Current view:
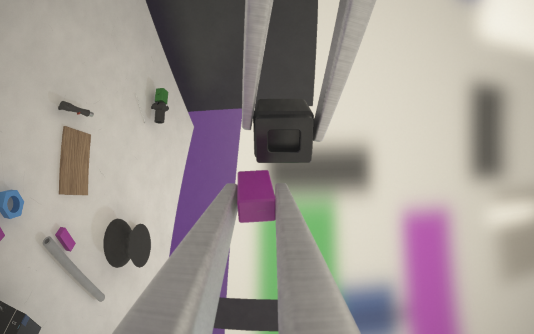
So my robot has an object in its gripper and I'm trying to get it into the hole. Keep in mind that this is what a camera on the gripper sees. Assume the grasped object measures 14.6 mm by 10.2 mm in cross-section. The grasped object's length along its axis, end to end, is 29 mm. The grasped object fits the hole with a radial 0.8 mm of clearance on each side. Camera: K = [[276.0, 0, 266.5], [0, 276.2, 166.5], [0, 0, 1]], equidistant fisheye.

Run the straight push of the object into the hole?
Not yet. Tilt the object's back end 6° left and 3° away from the camera, pivoting on its leading end. Move the object 14.8 mm right and 14.2 mm towards the camera. Then push it straight in.
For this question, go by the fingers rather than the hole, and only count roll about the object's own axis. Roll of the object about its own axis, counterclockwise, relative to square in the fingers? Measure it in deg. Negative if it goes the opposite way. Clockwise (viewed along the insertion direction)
0
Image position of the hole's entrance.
[284, 141]
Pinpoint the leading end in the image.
[253, 179]
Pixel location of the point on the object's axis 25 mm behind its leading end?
[256, 206]
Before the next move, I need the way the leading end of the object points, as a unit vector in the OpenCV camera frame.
[-0.09, -0.38, 0.92]
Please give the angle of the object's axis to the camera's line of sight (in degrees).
25°
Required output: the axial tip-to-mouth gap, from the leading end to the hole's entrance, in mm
14.2 mm
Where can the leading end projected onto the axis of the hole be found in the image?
[285, 152]
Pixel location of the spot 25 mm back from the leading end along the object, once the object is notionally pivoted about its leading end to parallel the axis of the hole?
[250, 209]
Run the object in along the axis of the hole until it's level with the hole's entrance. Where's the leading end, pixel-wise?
[254, 166]
